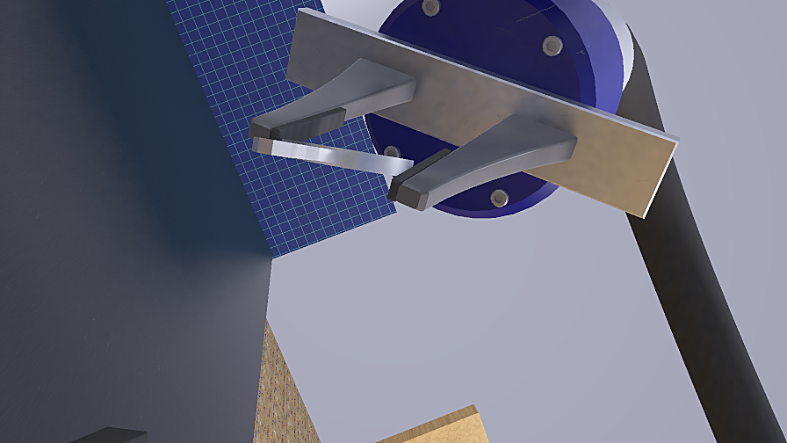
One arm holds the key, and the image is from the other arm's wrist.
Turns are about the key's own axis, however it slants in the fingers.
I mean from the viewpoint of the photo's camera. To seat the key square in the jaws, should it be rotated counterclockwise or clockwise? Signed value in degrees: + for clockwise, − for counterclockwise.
+12

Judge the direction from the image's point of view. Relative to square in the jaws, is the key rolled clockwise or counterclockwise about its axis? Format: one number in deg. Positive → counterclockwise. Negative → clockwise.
+12
